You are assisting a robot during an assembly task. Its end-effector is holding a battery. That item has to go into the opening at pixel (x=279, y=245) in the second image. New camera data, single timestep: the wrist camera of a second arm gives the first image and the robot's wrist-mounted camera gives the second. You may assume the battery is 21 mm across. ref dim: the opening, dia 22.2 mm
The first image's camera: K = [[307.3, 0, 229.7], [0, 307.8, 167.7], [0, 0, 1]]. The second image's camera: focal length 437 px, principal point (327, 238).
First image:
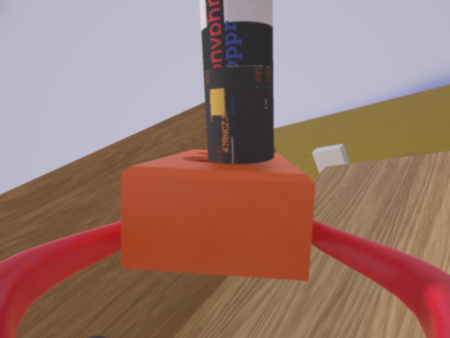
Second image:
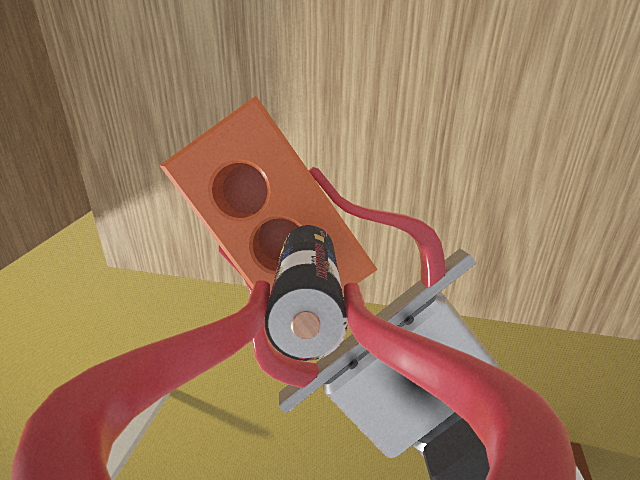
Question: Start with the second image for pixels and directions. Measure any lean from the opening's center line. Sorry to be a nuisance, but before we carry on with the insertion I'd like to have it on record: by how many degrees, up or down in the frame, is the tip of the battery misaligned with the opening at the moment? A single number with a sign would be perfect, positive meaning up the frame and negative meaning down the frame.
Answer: +6°

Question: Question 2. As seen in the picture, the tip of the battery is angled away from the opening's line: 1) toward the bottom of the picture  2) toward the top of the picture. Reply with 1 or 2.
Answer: 2

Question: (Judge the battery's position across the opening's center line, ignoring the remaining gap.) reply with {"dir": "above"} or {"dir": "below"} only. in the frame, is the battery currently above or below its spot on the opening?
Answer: {"dir": "below"}

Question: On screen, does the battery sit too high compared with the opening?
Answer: No

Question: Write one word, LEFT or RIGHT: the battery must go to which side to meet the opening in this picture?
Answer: LEFT
